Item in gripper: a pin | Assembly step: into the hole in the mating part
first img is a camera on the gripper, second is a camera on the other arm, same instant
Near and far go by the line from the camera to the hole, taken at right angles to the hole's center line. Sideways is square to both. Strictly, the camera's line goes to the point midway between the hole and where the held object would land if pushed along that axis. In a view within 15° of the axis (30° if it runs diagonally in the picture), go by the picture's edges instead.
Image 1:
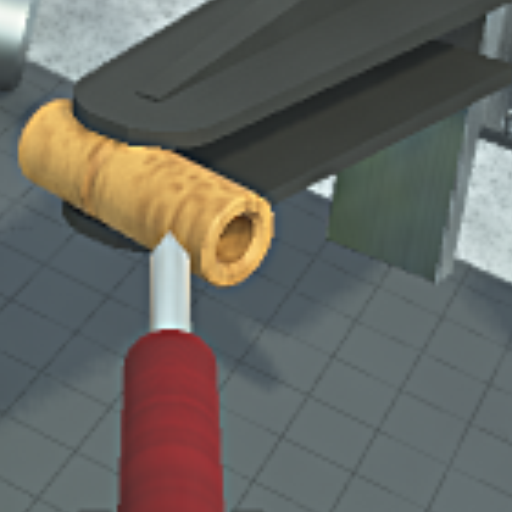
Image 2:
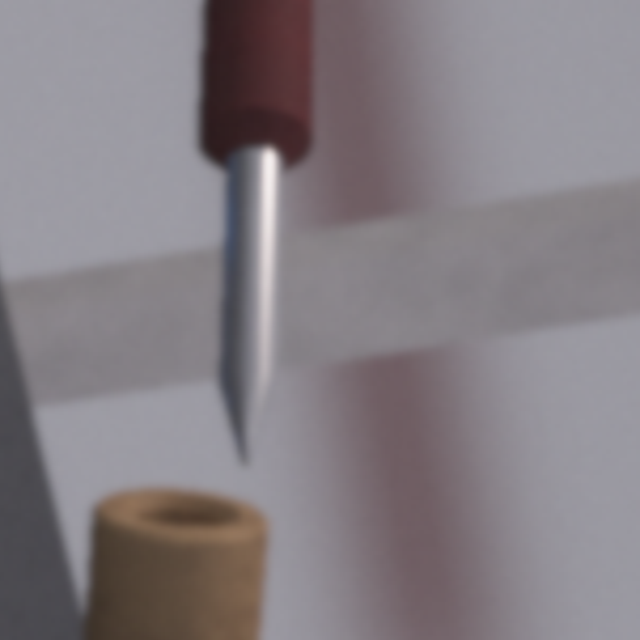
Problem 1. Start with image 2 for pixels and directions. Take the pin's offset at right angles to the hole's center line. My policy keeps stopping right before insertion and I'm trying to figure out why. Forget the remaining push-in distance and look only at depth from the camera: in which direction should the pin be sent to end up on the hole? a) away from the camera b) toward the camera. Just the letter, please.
b
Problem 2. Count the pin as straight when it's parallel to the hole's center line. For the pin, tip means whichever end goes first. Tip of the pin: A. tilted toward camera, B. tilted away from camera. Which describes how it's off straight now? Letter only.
A
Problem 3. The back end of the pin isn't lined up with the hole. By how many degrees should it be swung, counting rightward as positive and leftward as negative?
+2°
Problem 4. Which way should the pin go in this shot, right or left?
It should go left.
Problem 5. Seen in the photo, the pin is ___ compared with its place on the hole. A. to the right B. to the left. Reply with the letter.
A
